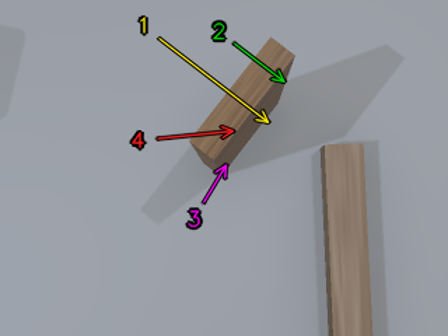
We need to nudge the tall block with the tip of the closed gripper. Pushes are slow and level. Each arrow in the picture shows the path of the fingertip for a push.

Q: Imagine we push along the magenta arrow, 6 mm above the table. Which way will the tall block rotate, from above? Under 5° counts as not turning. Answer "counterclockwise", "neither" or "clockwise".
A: neither
